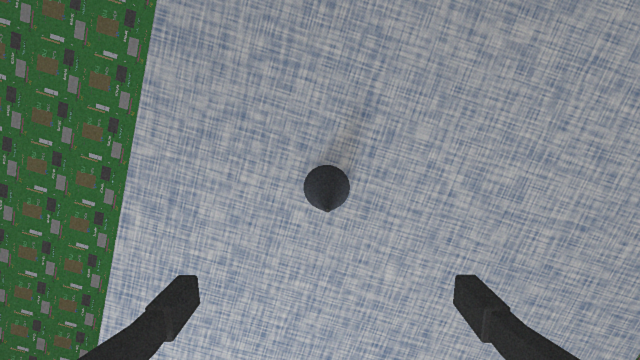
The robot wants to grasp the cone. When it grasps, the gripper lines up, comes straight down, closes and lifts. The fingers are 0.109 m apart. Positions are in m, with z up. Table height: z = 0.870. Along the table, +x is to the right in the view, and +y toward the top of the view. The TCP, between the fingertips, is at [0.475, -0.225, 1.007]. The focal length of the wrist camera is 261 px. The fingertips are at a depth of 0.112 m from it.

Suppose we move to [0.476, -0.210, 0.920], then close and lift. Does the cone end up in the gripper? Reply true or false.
true

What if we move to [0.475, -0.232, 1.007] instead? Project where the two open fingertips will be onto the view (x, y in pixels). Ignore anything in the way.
[200, 302] and [452, 303]

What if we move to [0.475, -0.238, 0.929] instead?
[250, 242] and [399, 241]

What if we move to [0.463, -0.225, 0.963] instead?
[213, 246] and [397, 245]

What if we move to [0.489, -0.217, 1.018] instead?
[220, 287] and [507, 287]
